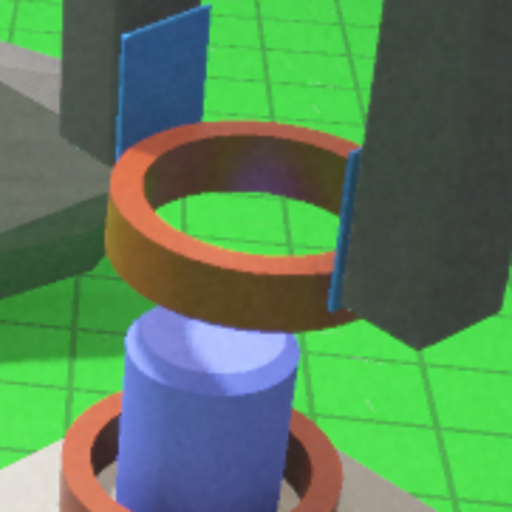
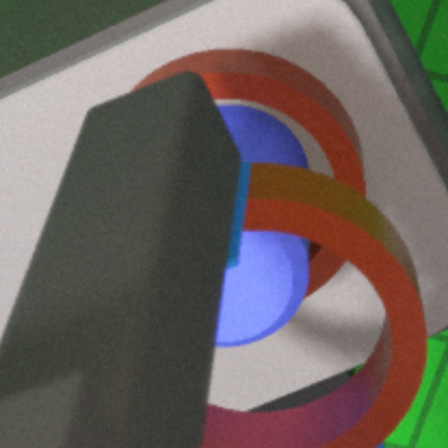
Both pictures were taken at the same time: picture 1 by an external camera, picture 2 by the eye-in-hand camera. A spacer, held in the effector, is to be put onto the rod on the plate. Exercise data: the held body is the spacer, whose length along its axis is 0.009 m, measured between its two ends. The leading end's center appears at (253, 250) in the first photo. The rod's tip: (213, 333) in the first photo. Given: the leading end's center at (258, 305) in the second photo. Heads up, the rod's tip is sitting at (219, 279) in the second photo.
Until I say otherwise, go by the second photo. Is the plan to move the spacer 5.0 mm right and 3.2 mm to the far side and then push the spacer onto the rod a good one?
Not yet. That move goes the wrong way. Swing the spacer's back end 2 deg left, pivoting on its leading end. Shift the spacer 5.0 mm left and 3.2 mm to the far side. Then slide it straight on.
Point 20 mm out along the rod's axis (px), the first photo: (227, 199)
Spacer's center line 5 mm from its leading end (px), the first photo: (258, 217)
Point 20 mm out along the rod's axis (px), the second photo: (209, 373)
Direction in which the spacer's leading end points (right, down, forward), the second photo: [0.01, -0.32, 0.95]
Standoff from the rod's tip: 10.2 mm
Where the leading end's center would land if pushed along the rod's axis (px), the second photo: (261, 260)
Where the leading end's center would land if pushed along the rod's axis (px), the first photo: (245, 316)
